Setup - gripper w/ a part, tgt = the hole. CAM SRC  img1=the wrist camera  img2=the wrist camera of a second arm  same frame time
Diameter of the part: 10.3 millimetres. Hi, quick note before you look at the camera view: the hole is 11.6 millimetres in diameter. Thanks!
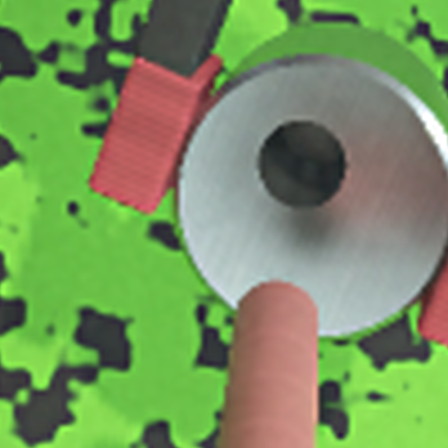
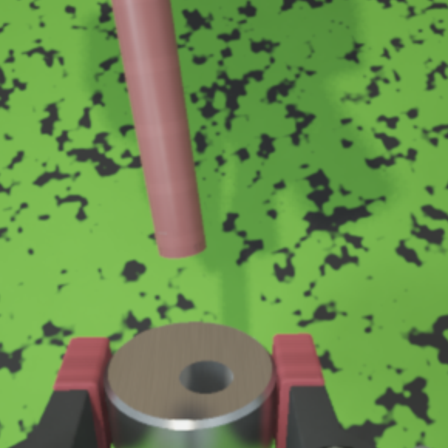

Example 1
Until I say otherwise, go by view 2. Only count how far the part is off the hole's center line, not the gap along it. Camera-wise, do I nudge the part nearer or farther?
nearer

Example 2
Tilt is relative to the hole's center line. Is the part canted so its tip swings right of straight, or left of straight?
Right

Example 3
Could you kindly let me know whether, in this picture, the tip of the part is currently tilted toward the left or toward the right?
The tip is tilted toward the right.

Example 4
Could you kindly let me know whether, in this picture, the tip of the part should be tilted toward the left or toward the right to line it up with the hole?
The tip should be tilted toward the left.

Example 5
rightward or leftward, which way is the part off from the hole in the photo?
leftward

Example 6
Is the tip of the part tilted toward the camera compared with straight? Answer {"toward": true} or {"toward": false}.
{"toward": true}

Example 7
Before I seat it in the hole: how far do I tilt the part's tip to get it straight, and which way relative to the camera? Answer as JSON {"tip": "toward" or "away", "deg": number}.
{"tip": "away", "deg": 6}
